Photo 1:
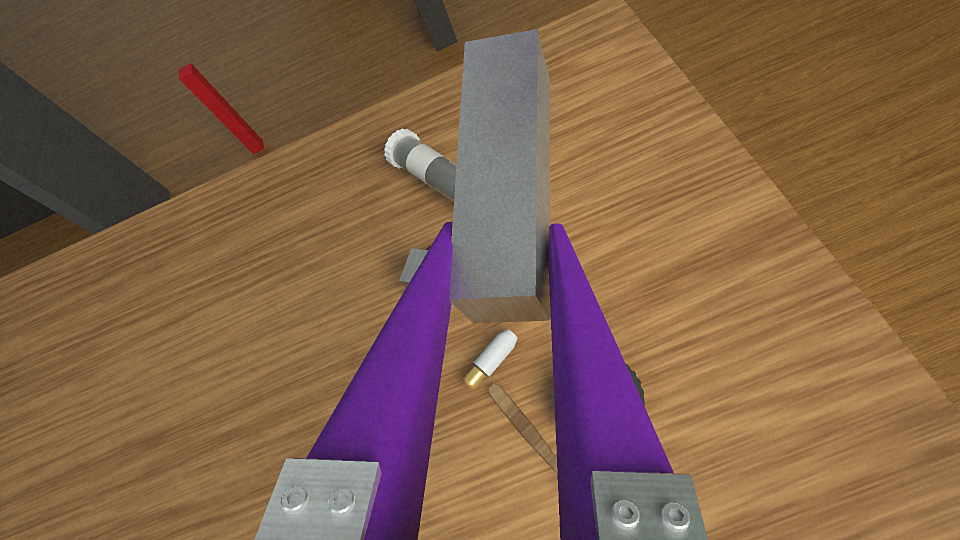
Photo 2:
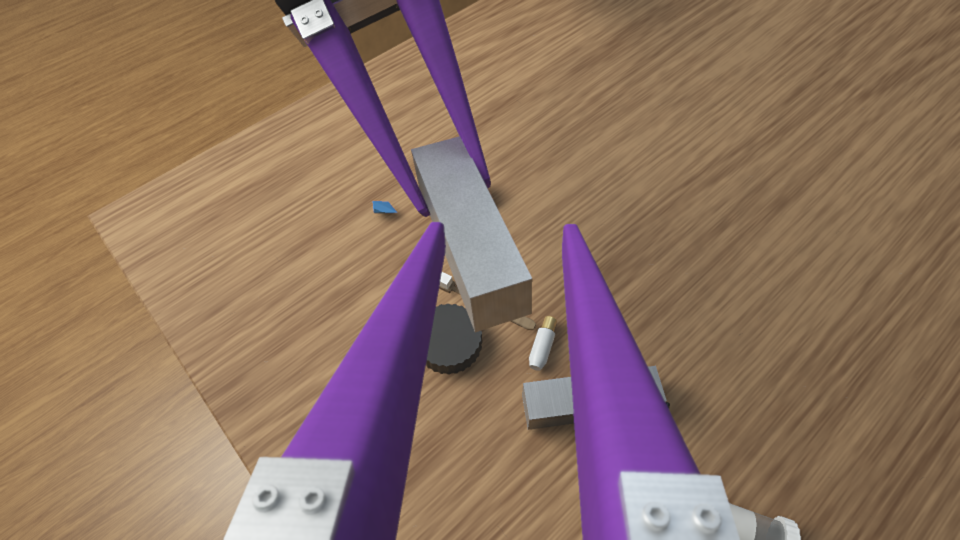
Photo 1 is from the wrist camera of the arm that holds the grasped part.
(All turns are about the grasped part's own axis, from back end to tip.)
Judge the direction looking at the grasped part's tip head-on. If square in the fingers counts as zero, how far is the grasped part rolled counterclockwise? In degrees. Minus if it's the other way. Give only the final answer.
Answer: -13
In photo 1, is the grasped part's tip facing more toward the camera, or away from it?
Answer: Away
